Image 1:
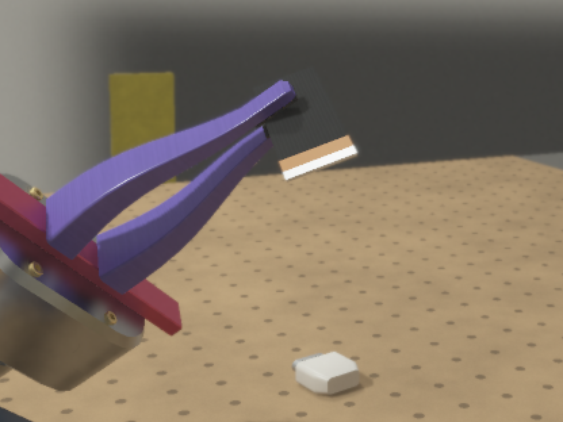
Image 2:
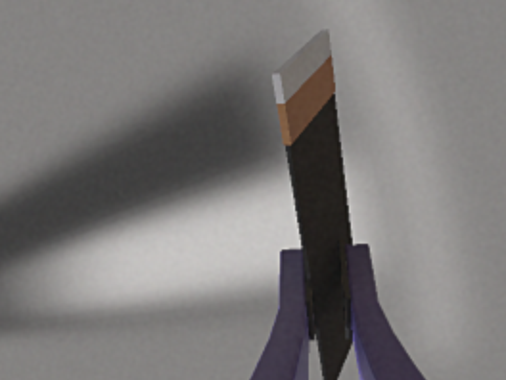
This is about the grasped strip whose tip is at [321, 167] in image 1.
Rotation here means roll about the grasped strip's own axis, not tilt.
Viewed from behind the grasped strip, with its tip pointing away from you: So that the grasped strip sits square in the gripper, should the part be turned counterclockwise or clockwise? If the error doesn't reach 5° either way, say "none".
clockwise
